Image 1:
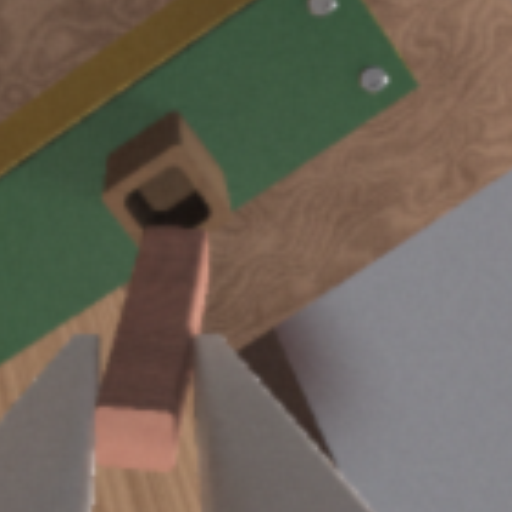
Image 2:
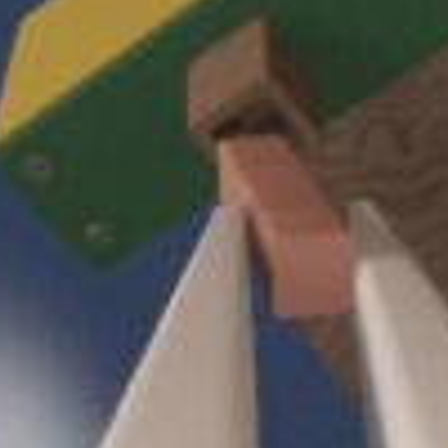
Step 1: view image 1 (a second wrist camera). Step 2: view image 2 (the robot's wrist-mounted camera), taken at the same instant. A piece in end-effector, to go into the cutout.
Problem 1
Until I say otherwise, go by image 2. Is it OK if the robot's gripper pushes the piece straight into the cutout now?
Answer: No. Swing the piece's back end 8.7 deg to the left and 11.7 deg further from the camera, pivoting on its leading end. Roll it 35.7 deg anticlockwise, as seen from its back end. Move the piece 0.8 mm to the right and 2.4 mm further from the camera. Then guide it straight in.
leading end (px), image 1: (176, 255)
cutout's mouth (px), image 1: (167, 207)
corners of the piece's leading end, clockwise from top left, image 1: (143, 225), (209, 229), (208, 284), (144, 280)
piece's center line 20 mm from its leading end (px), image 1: (155, 347)
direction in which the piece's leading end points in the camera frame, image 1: [0.14, -0.47, 0.87]
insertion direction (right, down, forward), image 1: [0.00, -0.28, 0.96]
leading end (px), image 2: (253, 169)
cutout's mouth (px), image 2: (257, 138)
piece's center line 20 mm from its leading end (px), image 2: (284, 222)
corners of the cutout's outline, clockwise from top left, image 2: (205, 132), (266, 91), (309, 144), (250, 183)
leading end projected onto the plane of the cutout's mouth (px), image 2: (250, 122)
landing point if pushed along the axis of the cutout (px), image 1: (174, 223)
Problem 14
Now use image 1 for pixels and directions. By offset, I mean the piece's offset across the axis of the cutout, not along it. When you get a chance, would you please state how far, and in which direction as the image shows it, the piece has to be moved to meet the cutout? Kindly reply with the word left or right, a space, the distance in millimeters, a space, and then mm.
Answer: left 0.8 mm
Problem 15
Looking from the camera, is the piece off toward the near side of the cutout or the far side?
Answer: Far side
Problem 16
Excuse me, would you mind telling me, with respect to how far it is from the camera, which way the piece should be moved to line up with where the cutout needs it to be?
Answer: Nearer the camera
